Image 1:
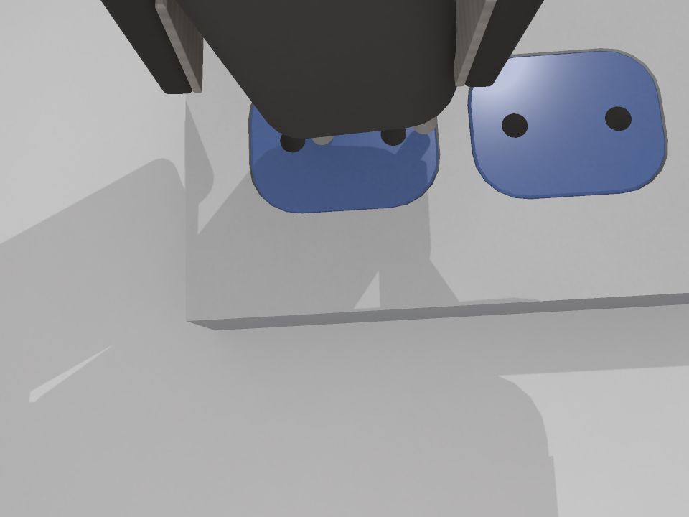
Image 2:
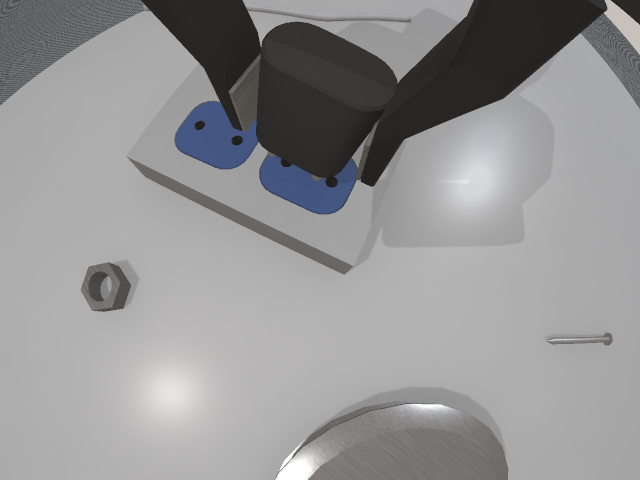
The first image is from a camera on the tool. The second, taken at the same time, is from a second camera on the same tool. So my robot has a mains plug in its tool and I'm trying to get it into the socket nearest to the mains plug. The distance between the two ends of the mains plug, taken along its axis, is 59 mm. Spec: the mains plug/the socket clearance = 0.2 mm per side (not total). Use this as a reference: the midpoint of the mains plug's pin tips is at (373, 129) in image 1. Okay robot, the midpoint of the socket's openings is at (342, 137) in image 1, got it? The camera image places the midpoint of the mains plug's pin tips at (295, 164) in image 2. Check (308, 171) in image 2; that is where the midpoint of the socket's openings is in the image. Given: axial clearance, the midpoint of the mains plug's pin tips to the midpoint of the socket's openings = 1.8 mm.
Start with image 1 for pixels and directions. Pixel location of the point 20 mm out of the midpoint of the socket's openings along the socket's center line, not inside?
(336, 88)
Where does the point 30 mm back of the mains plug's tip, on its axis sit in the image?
(341, 43)
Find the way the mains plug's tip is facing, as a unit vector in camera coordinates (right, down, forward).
[0.19, 0.21, 0.96]
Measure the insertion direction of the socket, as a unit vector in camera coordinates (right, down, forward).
[0.05, 0.19, 0.98]
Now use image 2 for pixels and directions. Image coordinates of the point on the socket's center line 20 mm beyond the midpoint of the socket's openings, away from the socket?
(312, 144)
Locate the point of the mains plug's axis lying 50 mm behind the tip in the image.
(322, 84)
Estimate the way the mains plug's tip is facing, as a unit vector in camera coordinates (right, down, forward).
[-0.20, 0.16, 0.97]
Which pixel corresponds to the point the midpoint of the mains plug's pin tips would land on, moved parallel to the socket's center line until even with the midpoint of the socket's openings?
(295, 166)
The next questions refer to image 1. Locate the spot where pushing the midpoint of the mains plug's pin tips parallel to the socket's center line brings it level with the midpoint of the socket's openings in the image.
(373, 133)
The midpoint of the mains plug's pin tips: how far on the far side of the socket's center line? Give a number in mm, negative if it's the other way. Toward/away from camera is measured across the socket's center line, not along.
0.2
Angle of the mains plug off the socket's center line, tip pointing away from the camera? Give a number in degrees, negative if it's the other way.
-1.6
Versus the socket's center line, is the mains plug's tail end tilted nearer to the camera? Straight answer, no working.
No
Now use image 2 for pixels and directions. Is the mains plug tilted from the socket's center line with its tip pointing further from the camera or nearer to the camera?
Further
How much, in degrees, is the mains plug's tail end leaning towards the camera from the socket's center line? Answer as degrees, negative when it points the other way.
4.6
